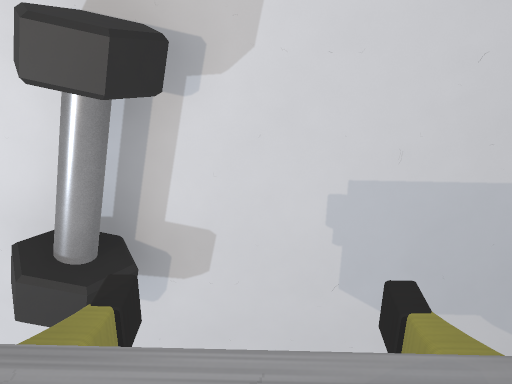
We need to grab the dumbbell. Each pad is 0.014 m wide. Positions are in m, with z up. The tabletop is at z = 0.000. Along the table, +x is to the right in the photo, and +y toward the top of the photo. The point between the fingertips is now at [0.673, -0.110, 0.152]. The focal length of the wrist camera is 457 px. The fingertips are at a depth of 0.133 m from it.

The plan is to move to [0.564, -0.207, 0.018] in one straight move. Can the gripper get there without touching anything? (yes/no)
no

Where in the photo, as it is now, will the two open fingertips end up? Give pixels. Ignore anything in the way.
[39, 300] and [147, 302]
